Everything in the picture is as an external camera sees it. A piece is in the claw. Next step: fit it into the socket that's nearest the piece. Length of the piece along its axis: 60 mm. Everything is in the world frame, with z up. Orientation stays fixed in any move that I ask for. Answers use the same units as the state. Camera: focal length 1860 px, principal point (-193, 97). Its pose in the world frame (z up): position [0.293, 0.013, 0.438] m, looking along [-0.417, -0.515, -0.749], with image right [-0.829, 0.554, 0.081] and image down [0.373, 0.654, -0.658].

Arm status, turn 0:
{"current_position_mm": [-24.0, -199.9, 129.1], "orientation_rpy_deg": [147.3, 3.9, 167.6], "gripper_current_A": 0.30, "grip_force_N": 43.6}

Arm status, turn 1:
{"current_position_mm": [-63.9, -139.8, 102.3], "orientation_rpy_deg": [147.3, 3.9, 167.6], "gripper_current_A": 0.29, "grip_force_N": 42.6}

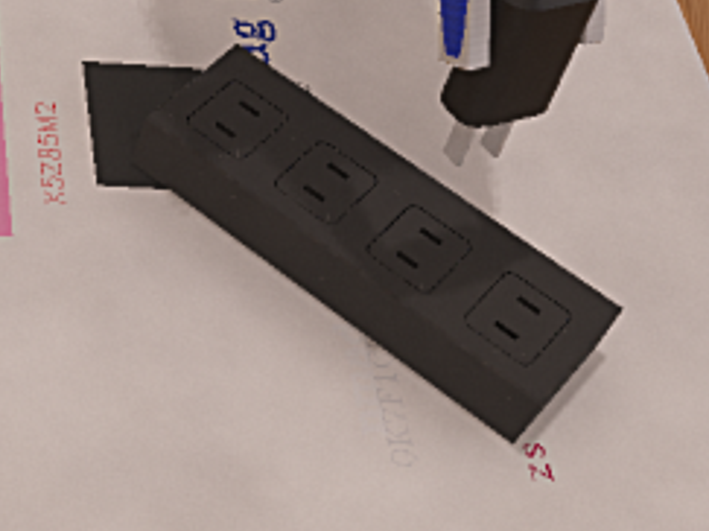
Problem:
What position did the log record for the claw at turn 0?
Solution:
[-24.0, -199.9, 129.1]

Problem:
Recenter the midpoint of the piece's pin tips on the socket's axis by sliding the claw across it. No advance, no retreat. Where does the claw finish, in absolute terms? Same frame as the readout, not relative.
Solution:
[-64.7, -140.1, 102.3]

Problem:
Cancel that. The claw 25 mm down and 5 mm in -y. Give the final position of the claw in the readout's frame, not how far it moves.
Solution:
[-63.9, -144.8, 77.3]
